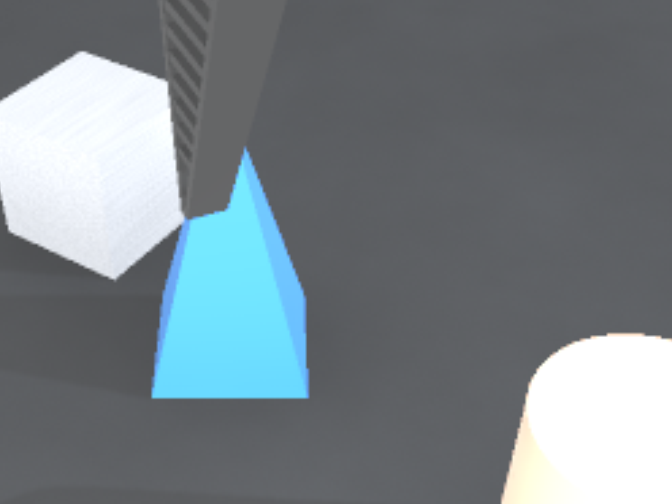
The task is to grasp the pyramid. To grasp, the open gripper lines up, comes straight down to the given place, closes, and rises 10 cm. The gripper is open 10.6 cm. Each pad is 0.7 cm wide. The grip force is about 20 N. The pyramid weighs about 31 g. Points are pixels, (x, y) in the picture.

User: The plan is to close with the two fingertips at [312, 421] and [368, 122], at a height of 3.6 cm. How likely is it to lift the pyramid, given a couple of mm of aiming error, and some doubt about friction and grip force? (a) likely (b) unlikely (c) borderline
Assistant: b
